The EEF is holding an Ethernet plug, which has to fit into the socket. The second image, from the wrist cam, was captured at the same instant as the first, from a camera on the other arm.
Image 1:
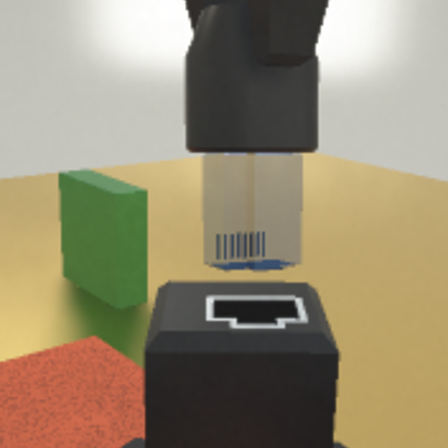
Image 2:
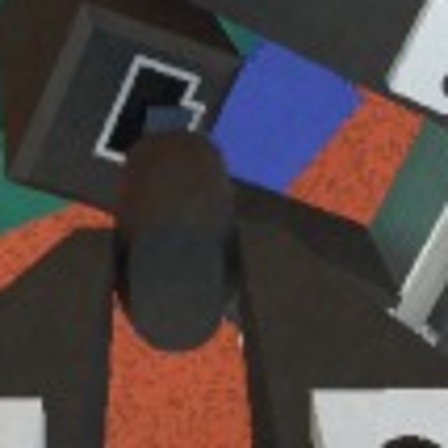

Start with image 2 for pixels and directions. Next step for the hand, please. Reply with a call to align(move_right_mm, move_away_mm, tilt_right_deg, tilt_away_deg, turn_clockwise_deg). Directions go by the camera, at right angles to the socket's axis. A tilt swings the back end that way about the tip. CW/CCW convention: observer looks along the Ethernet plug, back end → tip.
align(-1.4, -2.4, 8, 7, 24)
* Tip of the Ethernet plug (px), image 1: x=252, y=264
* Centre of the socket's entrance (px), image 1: x=255, y=308
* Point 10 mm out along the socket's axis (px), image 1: x=257, y=241
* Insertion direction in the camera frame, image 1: [-0.02, 0.95, 0.31]
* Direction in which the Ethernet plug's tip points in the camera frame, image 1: [0.00, 0.99, 0.13]
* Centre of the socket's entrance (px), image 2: x=147, y=115
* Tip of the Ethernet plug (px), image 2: x=174, y=152
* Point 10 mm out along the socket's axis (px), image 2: x=160, y=148
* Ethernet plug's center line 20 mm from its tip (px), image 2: x=175, y=225
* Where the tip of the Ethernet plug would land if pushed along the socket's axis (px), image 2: x=163, y=126
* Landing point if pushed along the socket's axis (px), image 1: x=250, y=316
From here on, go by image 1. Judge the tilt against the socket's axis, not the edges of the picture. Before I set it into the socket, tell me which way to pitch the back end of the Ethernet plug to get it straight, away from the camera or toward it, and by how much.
Toward the camera by 11°
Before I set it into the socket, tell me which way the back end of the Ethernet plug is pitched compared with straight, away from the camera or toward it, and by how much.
Away from the camera by 11°
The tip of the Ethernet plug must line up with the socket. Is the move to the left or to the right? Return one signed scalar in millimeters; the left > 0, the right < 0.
-0.6
